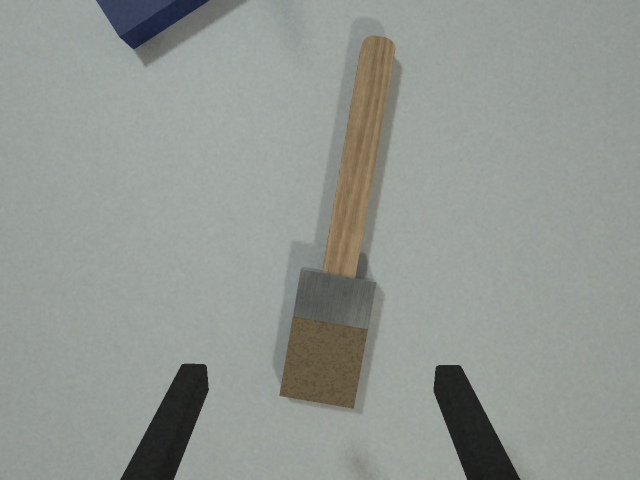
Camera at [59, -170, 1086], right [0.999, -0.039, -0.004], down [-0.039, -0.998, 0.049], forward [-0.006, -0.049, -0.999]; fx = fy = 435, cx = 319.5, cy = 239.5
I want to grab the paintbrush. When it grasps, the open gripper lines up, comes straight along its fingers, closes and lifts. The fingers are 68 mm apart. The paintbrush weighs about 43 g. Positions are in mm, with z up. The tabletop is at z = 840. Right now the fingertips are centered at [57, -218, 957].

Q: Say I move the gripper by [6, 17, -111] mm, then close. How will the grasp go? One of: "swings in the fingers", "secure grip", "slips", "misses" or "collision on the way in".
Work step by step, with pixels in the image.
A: Open fingertips: [268, 273] and [391, 273]
Their height above the table: 7 mm
Way in: clear.
The fingers overlap it by 8 mm from their tips.
Width at the pads: 42 mm
Once gripped, the pads press on it about 5° from head-on.
Weight: about 43 g
Center of mass: [341, 257]
The pads can hold that.
Answer: secure grip
